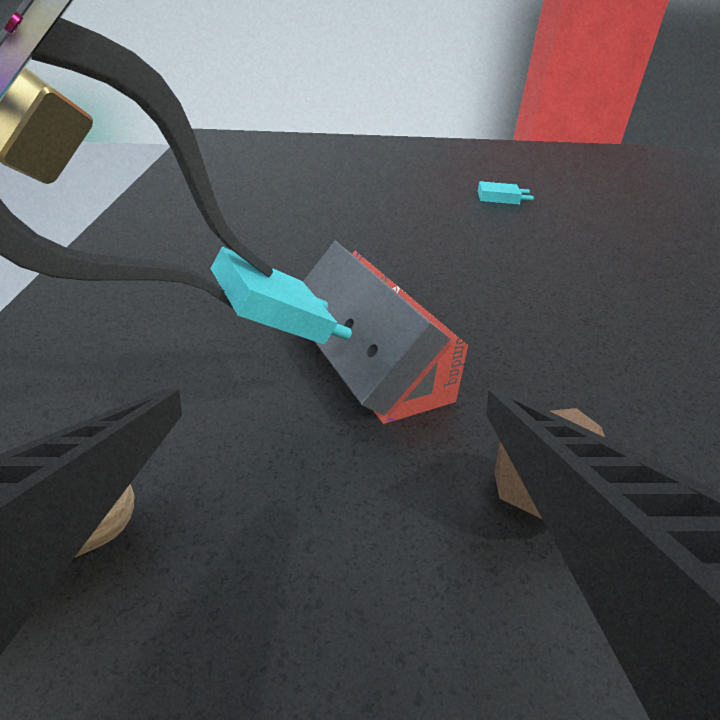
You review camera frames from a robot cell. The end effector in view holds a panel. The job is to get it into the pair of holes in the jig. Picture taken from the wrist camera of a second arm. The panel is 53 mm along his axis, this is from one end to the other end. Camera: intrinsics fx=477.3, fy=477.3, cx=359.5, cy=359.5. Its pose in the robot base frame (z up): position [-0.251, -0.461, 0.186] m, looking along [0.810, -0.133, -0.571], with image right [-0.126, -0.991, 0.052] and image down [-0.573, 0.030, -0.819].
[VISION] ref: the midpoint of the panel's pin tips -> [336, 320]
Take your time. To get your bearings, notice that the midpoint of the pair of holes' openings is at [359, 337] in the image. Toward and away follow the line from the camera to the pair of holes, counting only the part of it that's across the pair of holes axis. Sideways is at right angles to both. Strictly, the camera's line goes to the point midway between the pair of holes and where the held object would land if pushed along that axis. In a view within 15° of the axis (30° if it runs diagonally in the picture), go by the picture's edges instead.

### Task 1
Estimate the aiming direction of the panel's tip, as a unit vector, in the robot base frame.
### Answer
[0.32, -0.78, -0.54]

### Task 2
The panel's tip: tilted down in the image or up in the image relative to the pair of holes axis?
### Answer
Up

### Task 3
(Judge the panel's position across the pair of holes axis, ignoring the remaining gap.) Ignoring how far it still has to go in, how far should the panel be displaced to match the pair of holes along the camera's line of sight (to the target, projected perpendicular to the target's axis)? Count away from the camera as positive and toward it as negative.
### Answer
-6 mm

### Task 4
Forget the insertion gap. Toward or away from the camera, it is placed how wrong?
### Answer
Too far away from the camera

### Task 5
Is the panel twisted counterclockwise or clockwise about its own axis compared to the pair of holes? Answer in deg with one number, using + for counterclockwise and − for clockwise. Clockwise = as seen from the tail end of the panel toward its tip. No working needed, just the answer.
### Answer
-1.1

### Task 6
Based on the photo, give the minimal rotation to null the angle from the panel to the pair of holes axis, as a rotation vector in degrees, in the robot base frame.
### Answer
[8, 5, -2]

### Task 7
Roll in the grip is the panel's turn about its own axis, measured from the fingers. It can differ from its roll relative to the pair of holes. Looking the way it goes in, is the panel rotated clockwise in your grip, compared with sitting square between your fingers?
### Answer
Yes

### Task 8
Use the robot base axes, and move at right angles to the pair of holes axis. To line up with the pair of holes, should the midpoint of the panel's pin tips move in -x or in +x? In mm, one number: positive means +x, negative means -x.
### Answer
-6

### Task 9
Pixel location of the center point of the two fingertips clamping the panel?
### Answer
[256, 290]

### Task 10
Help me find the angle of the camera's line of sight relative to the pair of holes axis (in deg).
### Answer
49.4°

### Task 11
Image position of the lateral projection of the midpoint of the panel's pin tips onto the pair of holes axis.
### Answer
[342, 325]

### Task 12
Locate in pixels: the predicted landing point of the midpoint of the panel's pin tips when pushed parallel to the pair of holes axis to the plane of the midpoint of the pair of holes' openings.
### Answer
[353, 331]
